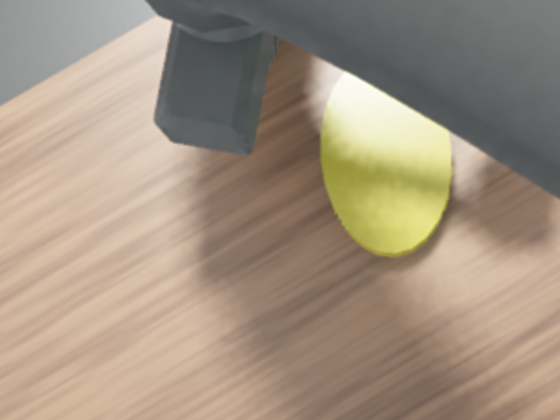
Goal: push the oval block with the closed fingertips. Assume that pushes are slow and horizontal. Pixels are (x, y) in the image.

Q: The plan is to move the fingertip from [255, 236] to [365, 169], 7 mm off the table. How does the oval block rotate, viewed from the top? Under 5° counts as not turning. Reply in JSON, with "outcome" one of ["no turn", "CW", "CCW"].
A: {"outcome": "no turn"}

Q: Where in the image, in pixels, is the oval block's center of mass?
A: [386, 156]

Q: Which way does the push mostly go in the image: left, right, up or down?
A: right
